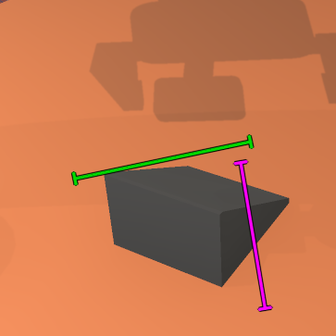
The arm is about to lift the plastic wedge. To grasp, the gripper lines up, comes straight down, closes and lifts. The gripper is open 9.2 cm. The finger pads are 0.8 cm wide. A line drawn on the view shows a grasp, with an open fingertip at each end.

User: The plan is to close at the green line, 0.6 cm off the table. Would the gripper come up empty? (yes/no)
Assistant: yes
